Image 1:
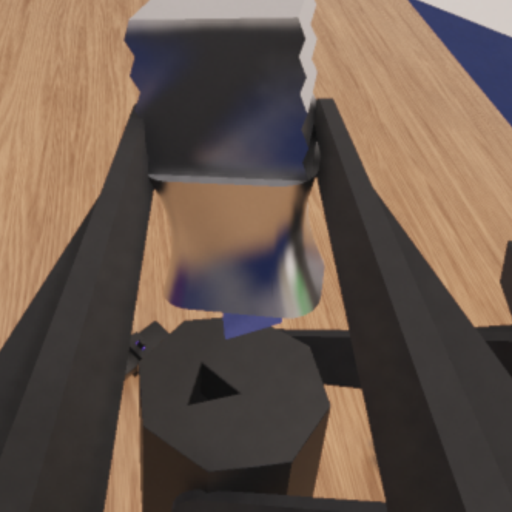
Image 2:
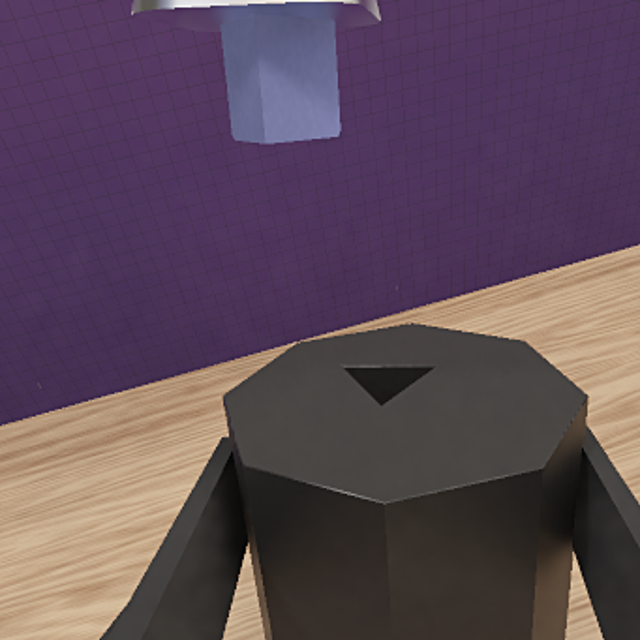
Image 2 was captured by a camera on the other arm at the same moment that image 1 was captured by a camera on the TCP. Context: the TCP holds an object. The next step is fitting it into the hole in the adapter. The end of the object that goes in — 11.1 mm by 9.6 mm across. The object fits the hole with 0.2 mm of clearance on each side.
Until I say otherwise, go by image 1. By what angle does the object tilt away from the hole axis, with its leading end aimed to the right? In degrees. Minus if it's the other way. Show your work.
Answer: Leading end at [248, 320]
50 mm back along its center line: [227, 69]
If it were straight, that would be at [272, 72]
The difference has a component of 44.6 px to the left
At about 6.69 px/mm, that's 44.6 / 6.69 = 6.7 mm
Its rear end leans asin(6.7 / 50) = 8° that way, so its leading end points to the right
So: 8

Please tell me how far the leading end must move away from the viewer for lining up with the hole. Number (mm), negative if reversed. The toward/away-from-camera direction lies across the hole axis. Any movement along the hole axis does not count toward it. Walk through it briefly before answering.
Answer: Image 1: leading end at [248, 320], hole at [210, 386]
Image 2: leading end at [280, 140], hole at [386, 378]
Let g be the gap along the axis, d the offset away from image 1's camera, and s the offset to the right in image 1
s ≈ 6.6 mm
In image 1 it looks 11.9 mm out along the axis: 0.64 g + 0.77 d - 0.03 s = 11.9
In image 2 it looks 23.6 mm out along the axis: 0.89 g + 0.02 d - 0.45 s = 23.6
Solving: g = 30.1 mm, d = -9.3 mm
So: 9.3

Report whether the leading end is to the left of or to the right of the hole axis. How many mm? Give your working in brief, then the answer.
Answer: Leading end at [248, 320], hole at [210, 386]
Gap along the axis ≈ 30.0 mm
Pushed straight in, it lands at [238, 426]
Its miss has a component of 30.9 px to the right
Scale that way ≈ 4.65 px/mm
Offset = 30.9 / 4.65 = 6.6 mm
So: right, 6.6 mm

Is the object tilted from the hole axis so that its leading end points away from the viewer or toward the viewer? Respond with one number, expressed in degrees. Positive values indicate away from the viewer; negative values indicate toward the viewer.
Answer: -1
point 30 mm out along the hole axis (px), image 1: [216, 282]
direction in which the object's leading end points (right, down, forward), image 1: [0.08, 0.88, 0.46]
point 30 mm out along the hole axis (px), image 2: [373, 122]
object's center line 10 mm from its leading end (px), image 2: [270, 24]
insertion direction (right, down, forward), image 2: [0.05, 0.85, 0.53]
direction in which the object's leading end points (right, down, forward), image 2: [0.04, 0.91, 0.41]
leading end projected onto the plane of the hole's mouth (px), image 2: [310, 409]

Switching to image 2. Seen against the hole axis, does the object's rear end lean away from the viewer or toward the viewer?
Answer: away

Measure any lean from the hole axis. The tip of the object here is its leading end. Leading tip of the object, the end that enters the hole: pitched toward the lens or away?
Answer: Toward the lens
